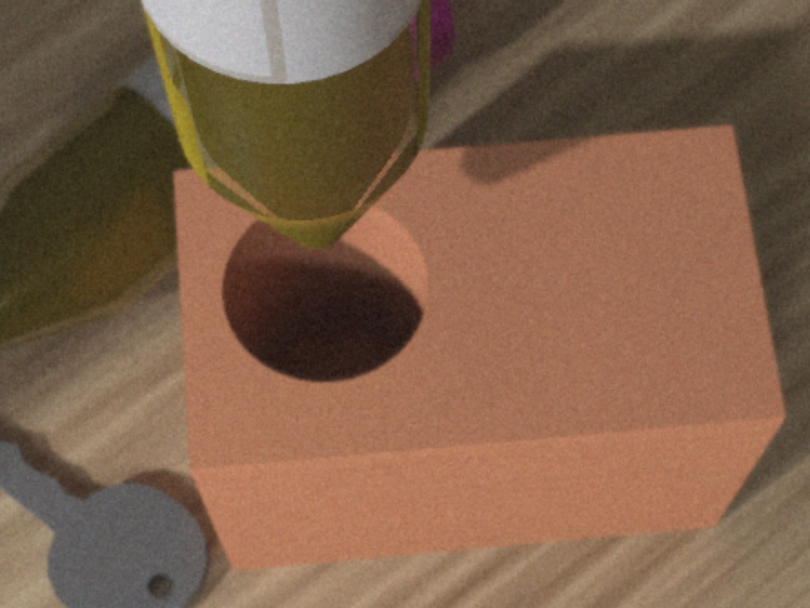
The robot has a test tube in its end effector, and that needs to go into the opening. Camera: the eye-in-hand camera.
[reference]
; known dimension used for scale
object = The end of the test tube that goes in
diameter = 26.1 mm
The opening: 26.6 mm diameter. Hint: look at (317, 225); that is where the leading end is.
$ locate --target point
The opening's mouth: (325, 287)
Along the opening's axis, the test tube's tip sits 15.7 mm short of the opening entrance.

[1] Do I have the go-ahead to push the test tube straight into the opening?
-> Yes. It's lined up and straight, so push it straight in.
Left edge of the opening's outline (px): (222, 299)
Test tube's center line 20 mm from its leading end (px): (304, 127)
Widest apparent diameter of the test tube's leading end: 55 px
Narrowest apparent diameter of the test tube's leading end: 48 px
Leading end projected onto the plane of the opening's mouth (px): (325, 286)
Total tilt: 0°
